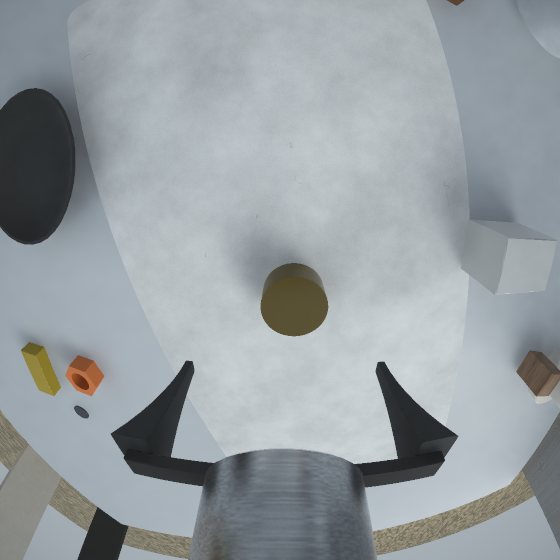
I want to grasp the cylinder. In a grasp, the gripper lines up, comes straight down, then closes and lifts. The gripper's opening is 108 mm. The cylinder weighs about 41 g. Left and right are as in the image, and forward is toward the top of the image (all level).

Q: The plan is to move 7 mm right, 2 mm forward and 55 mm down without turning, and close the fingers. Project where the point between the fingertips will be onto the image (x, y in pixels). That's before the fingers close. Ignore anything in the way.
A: [295, 317]

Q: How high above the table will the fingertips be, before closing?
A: 19 mm

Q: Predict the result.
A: It's held firmly, and lifts cleanly.
